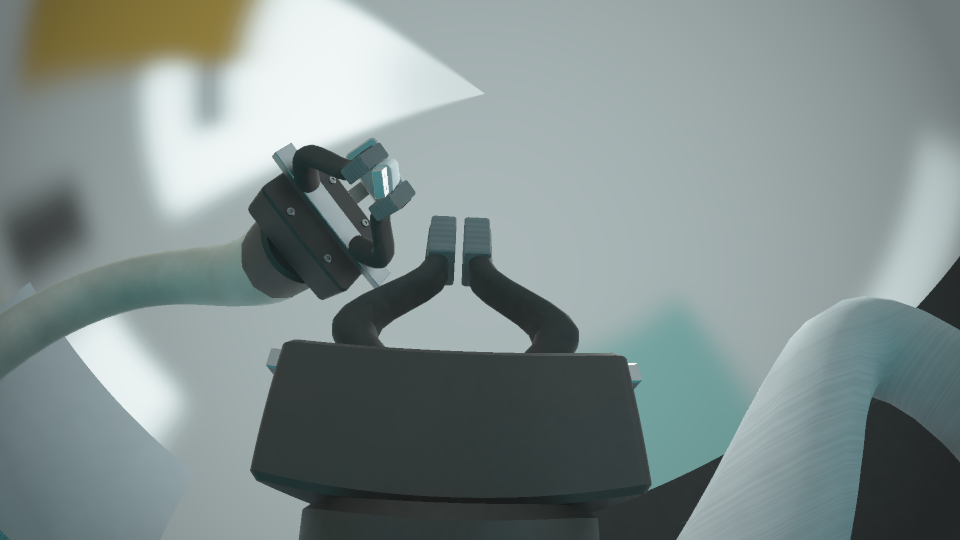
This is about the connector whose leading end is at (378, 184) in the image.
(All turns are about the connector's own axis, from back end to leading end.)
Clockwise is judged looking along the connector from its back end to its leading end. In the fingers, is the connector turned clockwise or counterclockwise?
counterclockwise
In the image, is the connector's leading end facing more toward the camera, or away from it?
toward
